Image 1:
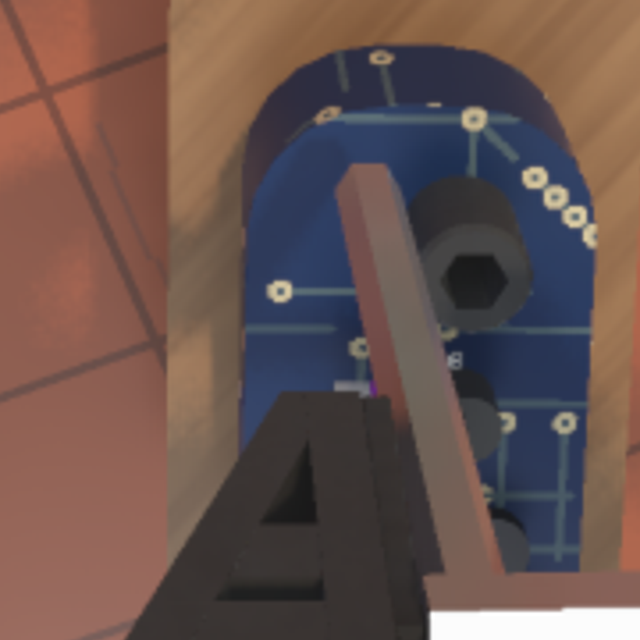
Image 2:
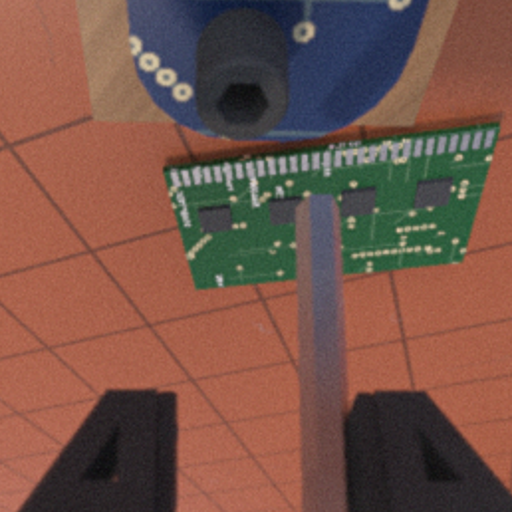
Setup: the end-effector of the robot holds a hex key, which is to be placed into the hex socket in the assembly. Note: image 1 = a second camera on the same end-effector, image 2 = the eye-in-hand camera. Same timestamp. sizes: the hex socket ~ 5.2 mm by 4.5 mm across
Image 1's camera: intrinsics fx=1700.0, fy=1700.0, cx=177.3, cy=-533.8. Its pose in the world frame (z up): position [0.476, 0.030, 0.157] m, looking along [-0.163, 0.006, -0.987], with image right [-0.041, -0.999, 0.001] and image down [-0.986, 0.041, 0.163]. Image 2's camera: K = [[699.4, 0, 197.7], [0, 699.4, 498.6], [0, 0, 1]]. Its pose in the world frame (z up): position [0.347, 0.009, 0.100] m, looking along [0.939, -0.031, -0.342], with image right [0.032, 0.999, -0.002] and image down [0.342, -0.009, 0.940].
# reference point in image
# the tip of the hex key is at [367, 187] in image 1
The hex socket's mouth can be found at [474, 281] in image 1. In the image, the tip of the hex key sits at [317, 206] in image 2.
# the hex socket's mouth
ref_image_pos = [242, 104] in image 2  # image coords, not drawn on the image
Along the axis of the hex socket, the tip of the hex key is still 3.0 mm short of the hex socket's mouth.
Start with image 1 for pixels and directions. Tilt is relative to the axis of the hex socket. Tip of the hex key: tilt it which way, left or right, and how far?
2° to the right
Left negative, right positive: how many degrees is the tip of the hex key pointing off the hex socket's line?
-2°
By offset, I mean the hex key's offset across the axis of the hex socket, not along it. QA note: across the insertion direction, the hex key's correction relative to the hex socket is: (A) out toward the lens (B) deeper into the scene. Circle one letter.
B
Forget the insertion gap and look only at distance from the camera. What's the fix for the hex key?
Move it away from the camera.
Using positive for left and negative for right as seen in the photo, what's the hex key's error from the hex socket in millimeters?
+6.0 mm
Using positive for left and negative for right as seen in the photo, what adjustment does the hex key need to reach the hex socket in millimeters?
-6.0 mm
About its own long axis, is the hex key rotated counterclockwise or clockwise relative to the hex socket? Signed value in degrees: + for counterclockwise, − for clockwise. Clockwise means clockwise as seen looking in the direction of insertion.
0
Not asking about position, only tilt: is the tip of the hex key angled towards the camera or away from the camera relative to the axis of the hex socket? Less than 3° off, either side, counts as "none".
none
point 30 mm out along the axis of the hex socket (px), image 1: [566, 622]
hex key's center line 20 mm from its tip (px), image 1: [413, 380]
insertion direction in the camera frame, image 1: [0.00, -0.16, 0.99]
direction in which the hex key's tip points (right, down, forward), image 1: [-0.03, -0.15, 0.99]
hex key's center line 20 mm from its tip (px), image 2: [323, 377]
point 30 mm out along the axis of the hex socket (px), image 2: [250, 391]
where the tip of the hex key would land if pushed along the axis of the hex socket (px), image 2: [315, 183]
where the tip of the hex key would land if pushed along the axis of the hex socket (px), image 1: [362, 163]
